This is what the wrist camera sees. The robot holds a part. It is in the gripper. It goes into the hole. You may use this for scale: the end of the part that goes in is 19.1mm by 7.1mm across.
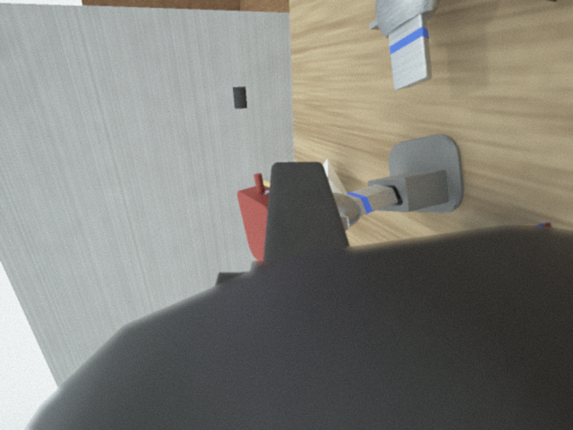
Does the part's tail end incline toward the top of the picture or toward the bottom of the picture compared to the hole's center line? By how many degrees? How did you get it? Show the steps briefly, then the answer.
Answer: Leading end at (384, 192)
50 mm back along its center line: (296, 222)
If it were straight, that would be at (294, 211)
The difference has a component of 10.2 px toward the bottom of the picture
At about 2.24 px/mm, that's 10.2 / 2.24 = 4.6 mm
Its tail end leans asin(4.6 / 50) = 5° that way, so its leading end points toward the top of the picture
Final answer: down, 5°
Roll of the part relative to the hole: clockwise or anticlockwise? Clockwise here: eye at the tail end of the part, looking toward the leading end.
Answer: clockwise
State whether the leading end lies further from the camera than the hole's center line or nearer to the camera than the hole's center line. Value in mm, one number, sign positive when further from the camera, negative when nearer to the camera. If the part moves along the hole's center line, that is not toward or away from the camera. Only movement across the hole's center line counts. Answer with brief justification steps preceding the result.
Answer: Leading end at (384, 192), hole at (386, 195)
Gap along the axis ≈ 3.2 mm
Pushed straight in, it lands at (389, 191)
Its miss has a component of 4.0 px nearer to the camera
Scale that way ≈ 1.31 px/mm
Offset = 4.0 / 1.31 = 3.1 mm
Final answer: -3.1
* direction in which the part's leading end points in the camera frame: [0.89, -0.29, 0.35]
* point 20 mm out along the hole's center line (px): (353, 202)
